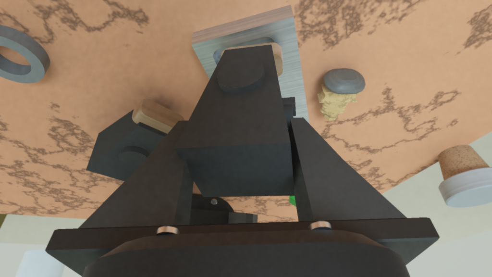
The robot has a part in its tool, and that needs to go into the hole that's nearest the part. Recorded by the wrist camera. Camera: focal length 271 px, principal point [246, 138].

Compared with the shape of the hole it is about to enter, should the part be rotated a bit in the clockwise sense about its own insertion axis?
No
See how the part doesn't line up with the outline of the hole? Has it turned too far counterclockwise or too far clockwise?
clockwise
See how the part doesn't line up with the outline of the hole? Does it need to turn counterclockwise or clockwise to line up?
counterclockwise
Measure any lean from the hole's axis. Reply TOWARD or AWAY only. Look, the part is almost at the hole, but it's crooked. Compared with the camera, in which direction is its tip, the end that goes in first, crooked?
AWAY
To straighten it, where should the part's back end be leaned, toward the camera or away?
It should be leaned away from the camera.
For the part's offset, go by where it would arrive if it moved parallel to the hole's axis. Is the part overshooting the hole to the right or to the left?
right
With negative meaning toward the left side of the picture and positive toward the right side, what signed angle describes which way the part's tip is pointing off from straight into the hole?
+5.7°
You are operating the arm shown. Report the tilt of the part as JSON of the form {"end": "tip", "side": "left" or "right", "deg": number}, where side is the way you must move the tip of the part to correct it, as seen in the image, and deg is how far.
{"end": "tip", "side": "left", "deg": 5.7}
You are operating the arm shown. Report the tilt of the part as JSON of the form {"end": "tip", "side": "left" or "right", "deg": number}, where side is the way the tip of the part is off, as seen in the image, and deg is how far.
{"end": "tip", "side": "right", "deg": 5.7}
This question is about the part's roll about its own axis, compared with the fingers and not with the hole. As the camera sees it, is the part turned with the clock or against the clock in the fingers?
against
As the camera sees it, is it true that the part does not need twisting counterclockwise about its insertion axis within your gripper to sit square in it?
Yes
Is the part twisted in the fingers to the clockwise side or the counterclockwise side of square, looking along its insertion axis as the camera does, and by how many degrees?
the counterclockwise side, 9.7 degrees
